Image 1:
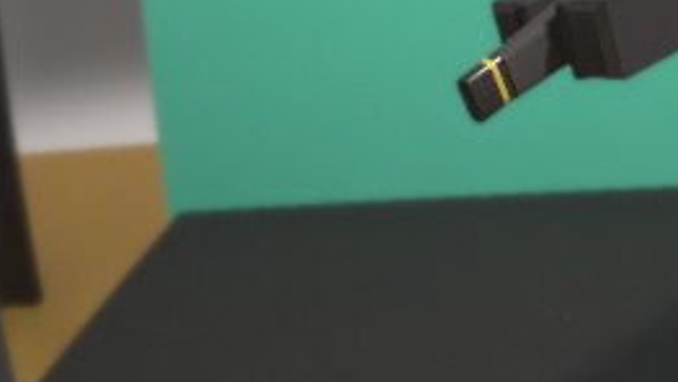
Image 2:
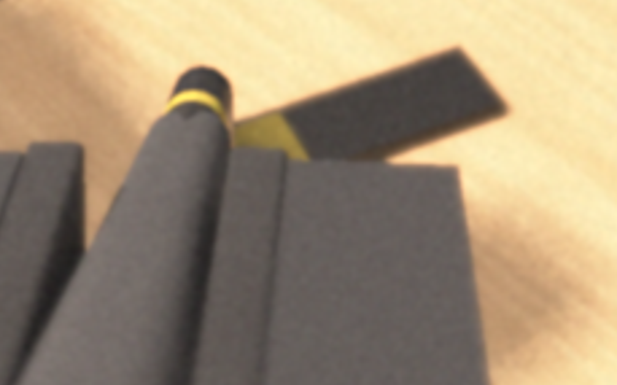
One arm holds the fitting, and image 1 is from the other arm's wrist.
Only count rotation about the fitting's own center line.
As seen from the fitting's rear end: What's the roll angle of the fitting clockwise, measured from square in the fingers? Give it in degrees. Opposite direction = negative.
-1
